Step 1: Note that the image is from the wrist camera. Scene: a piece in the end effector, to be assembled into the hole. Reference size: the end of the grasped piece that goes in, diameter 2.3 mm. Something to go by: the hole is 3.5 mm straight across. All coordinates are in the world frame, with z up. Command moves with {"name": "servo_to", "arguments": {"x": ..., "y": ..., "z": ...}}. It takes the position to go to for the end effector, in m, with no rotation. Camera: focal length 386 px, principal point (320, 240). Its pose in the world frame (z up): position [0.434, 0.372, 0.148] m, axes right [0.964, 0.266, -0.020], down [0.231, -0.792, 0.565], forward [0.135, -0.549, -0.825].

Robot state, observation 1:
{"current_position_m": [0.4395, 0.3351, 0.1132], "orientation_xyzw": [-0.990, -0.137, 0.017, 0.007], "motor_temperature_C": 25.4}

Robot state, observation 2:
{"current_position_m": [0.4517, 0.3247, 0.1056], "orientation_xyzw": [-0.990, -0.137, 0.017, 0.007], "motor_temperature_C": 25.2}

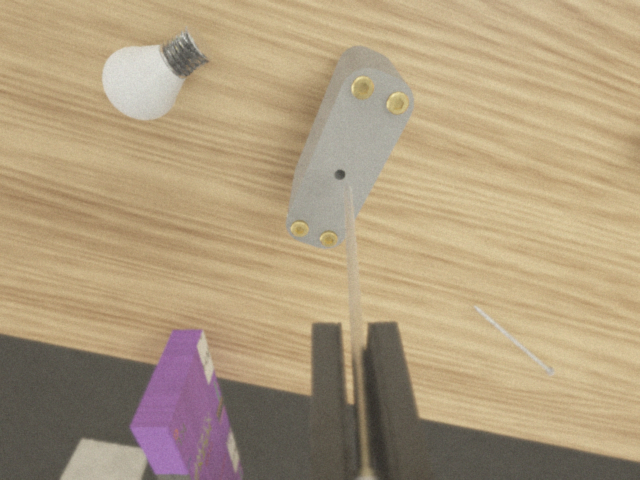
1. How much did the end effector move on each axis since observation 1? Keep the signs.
[0.0122, -0.0104, -0.0076]

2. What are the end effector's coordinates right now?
[0.4517, 0.3247, 0.1056]

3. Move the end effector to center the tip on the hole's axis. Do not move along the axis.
{"name": "servo_to", "arguments": {"x": 0.4508, "y": 0.3217, "z": 0.1056}}
